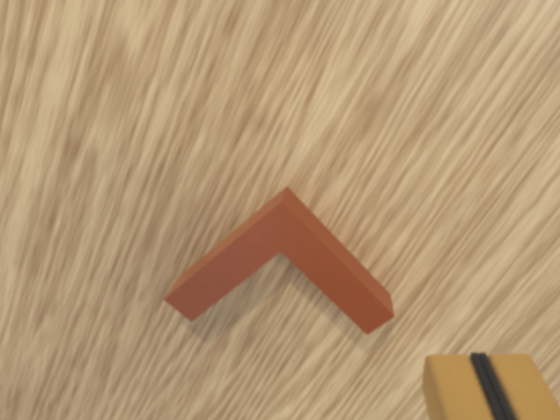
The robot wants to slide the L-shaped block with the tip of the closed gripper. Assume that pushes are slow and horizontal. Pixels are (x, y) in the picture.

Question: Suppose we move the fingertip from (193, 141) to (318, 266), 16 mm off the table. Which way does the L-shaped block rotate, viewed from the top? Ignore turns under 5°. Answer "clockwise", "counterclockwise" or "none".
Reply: clockwise
